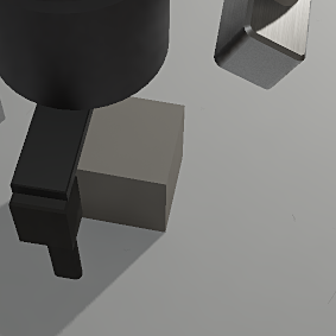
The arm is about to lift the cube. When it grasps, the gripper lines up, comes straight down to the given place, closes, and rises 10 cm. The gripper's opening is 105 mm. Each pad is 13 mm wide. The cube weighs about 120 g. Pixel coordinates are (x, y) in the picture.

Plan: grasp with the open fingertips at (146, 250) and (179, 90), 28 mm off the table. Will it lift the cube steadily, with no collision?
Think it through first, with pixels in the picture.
Way in: clear.
The fingers overlap it by 23 mm from their tips.
Width at the pads: 50 mm
Once gripped, the pads press on it head-on.
Weight: about 120 g
Center of mass: (129, 162), 22 mm horizontally from the middle of where it's gripped
The pads can hold that.
Answer: Yes.
